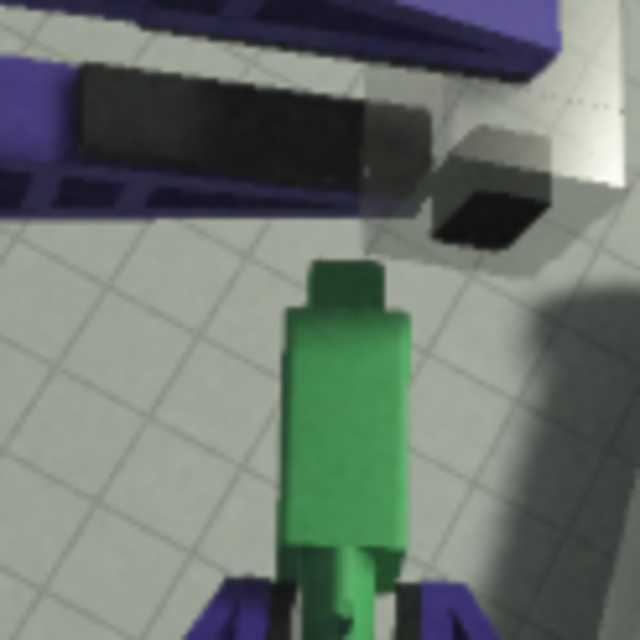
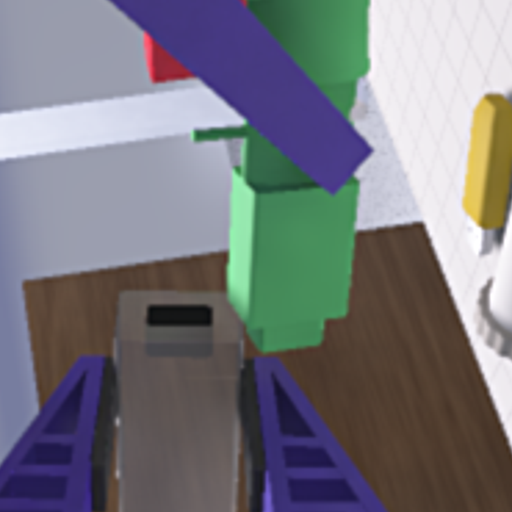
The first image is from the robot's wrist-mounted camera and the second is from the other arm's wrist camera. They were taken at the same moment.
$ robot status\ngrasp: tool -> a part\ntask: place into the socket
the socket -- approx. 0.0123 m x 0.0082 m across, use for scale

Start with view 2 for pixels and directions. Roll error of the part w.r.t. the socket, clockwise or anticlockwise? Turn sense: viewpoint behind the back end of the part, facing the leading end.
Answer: anticlockwise
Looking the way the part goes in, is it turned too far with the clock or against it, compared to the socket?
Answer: Against it
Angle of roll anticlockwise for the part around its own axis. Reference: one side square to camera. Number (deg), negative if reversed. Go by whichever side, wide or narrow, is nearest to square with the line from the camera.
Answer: +23
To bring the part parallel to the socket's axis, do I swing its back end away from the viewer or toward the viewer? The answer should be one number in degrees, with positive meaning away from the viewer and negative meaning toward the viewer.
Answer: 0
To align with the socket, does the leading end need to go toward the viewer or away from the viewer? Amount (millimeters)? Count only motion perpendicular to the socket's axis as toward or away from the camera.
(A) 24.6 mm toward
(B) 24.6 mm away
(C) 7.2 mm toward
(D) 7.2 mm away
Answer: D
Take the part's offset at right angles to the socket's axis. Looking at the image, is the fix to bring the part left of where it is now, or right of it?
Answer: The fix is to bring it left.
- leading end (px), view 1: (345, 282)
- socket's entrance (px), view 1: (490, 222)
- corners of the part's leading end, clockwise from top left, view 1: (311, 258), (385, 261), (377, 305), (307, 302)
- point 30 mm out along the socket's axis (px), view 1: (488, 523)
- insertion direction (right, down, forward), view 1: [0.02, -0.97, 0.25]
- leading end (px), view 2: (284, 338)
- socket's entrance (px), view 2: (179, 315)
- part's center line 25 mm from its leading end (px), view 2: (293, 207)
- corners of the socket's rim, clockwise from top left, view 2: (146, 304), (212, 305), (213, 326), (145, 326)
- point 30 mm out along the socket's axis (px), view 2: (181, 159)
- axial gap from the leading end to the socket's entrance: 0.1 mm
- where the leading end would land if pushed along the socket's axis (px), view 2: (284, 339)
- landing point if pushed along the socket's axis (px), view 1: (345, 281)
